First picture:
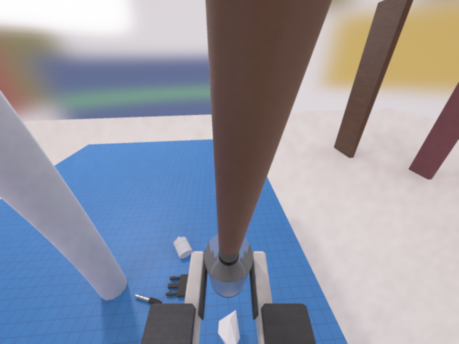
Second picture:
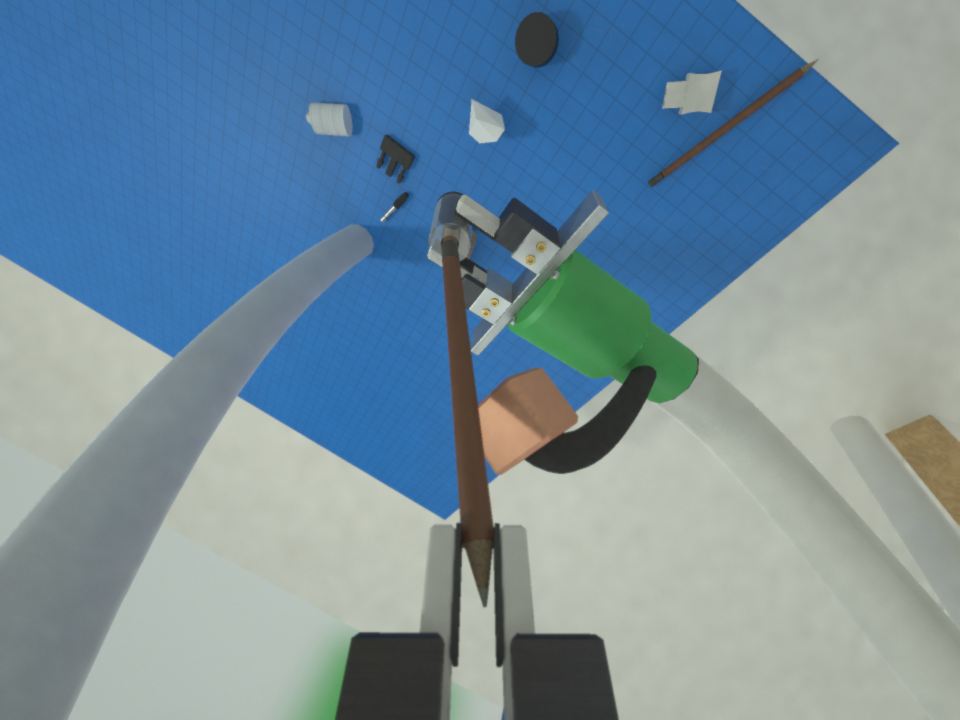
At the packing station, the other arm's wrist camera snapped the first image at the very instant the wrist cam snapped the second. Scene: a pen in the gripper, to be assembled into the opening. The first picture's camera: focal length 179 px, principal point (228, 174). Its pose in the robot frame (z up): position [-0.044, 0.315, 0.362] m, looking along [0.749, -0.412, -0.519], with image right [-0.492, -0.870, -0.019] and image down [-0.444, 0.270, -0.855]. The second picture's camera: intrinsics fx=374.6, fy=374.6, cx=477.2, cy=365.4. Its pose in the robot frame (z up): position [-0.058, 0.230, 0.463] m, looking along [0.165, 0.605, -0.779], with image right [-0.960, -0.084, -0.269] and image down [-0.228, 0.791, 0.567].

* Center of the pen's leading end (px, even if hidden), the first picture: (228, 252)
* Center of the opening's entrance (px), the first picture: (228, 254)
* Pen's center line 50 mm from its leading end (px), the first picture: (237, 192)
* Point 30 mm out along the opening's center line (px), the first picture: (229, 220)
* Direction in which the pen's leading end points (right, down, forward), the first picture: [-0.03, 0.57, 0.82]
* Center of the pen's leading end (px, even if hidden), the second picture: (449, 246)
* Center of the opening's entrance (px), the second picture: (449, 244)
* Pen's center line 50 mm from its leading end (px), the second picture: (456, 313)
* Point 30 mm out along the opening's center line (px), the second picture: (445, 278)
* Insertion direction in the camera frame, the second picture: [0.01, -0.70, 0.71]
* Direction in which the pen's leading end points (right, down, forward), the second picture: [-0.10, -0.73, 0.68]
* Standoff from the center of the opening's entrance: 2 mm
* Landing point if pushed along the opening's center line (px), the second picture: (449, 244)
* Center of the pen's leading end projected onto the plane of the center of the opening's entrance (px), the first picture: (228, 254)
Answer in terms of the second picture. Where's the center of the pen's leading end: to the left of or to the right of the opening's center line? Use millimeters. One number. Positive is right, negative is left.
0
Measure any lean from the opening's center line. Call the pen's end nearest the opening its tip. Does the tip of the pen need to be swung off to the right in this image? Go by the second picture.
Yes.
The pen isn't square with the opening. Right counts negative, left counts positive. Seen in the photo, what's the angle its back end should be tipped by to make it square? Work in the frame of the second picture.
7°
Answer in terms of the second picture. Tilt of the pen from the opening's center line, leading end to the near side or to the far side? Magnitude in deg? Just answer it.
Near side, 2°
